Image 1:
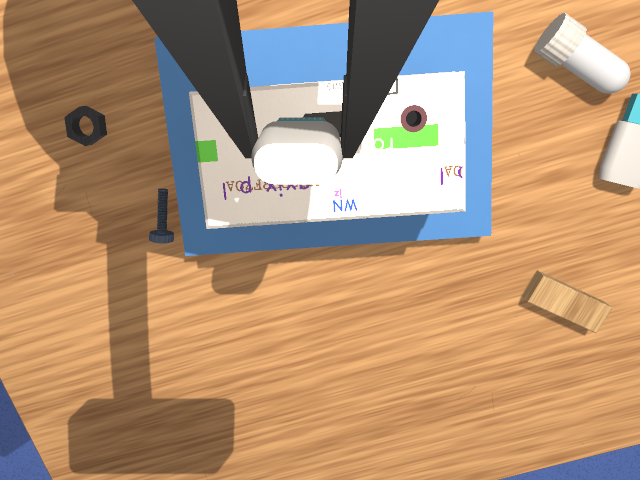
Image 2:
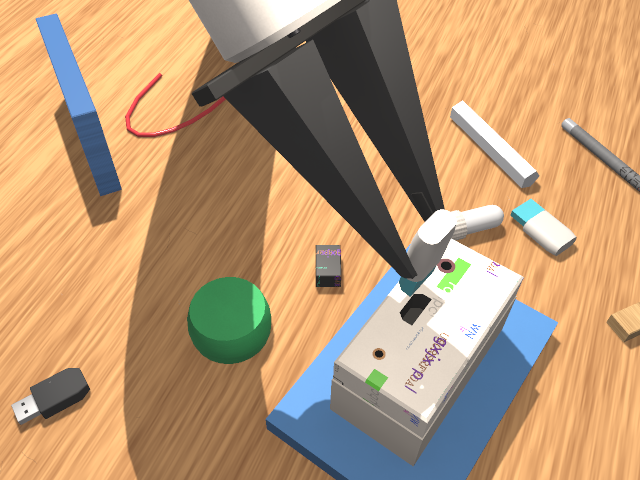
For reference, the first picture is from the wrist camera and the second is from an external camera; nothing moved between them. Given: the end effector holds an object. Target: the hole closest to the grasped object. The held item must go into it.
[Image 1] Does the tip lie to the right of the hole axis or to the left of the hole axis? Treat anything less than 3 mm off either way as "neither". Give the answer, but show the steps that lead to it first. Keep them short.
Tip at x=301, y=131, hole at x=324, y=125
Gap along the axis ≈ 32.8 mm
Pushed straight in, it lands at x=305, y=125
Its miss has a component of 18.7 px to the left
Scale that way ≈ 2.74 px/mm
Offset = 18.7 / 2.74 = 6.8 mm
=> Left

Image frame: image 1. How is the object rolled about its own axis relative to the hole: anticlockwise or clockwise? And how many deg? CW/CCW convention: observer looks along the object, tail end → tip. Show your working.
Across its tip, its midline runs from x=270, y=131 to x=332, y=131
Matched to the hole, that would run from x=271, y=133 to x=332, y=129
So it's rolled about 4° clockwise
=> Clockwise, 4°

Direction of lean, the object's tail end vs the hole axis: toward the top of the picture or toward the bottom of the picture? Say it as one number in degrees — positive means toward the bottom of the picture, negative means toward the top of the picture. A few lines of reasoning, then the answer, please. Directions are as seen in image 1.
Tip at x=301, y=131
30 mm back along its center line: x=297, y=153
If it were straight, that would be at x=296, y=139
The difference has a component of 14.2 px toward the bottom of the picture
At about 3.92 px/mm, that's 14.2 / 3.92 = 3.6 mm
Its tail end leans asin(3.6 / 30) = 7° that way, so its tip points toward the top of the picture
=> +7

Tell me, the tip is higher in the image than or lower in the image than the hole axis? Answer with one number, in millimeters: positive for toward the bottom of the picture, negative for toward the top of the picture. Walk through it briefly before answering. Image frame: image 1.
Tip at x=301, y=131, hole at x=324, y=125
Gap along the axis ≈ 32.8 mm
Pushed straight in, it lands at x=305, y=125
Its miss has a component of 0.1 px toward the bottom of the picture
Scale that way ≈ 2.8 px/mm
Offset = 0.1 / 2.8 = 0.0 mm
=> 0.0
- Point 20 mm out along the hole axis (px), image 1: x=324, y=128
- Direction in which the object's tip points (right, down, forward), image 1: [0.00, -0.38, 0.92]
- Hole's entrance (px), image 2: x=414, y=307
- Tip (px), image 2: x=414, y=278
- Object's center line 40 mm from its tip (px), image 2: x=436, y=228
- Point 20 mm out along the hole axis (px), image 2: x=419, y=285
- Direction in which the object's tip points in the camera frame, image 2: [-0.11, 0.56, 0.82]
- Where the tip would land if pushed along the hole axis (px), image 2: x=406, y=316

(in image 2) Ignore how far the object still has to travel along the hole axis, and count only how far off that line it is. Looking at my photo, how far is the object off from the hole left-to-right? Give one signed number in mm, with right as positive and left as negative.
-2.9 mm

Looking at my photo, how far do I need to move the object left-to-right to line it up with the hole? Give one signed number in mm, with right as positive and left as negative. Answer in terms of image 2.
+2.9 mm
